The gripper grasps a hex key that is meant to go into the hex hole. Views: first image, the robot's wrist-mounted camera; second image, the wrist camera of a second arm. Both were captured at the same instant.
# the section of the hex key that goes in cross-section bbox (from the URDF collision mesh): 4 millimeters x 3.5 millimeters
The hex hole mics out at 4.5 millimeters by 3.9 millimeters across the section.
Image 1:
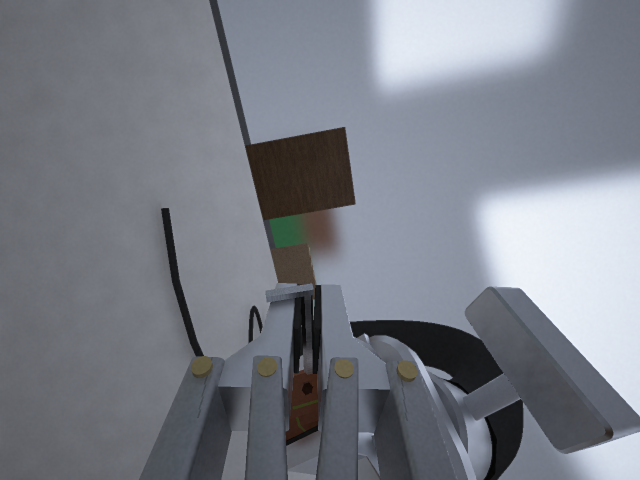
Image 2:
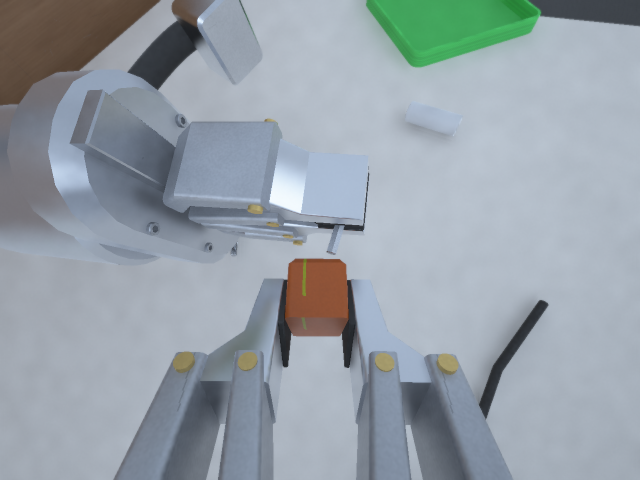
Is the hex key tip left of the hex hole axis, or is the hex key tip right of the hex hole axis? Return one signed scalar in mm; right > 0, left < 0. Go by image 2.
+3.7
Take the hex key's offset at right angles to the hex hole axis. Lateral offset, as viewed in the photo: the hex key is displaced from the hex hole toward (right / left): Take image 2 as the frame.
Right
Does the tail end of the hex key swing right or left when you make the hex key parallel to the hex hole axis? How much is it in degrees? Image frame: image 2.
Left, 17°
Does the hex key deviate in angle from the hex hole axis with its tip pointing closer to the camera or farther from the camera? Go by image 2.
Farther
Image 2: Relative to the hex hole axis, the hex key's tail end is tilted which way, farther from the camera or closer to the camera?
Closer
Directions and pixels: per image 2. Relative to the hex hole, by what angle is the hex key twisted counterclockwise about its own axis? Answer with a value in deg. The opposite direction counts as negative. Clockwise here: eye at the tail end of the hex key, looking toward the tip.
+5
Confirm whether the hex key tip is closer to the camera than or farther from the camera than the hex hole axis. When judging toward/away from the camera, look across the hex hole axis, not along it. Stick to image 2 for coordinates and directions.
Closer
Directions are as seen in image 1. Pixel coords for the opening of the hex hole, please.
[307, 388]
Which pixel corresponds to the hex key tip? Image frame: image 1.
[309, 370]
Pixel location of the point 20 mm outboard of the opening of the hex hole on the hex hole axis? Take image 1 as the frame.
[292, 367]
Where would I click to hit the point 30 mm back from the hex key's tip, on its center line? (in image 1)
[306, 305]
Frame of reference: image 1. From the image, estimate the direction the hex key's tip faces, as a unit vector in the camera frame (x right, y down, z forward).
[0.01, 0.91, 0.42]
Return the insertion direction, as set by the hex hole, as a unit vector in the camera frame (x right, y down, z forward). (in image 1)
[0.20, 0.70, 0.68]
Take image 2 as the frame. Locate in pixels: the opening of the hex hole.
[320, 270]
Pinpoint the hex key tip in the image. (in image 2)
[331, 253]
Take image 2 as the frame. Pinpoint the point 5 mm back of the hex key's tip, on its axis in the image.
[334, 240]
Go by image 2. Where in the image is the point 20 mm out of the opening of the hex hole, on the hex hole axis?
[321, 223]
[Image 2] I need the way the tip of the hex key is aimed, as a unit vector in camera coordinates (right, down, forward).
[-0.30, 0.93, -0.22]
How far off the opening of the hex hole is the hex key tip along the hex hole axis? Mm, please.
5.5 mm
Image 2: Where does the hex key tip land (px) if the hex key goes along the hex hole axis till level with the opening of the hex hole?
[331, 267]
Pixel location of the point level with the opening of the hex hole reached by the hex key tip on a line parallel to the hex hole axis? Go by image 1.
[312, 376]
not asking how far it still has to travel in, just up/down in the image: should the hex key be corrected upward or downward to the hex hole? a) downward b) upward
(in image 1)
a
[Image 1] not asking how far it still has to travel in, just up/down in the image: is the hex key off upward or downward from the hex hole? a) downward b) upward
b
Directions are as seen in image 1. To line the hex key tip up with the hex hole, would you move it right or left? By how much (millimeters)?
Left, 2.0 mm
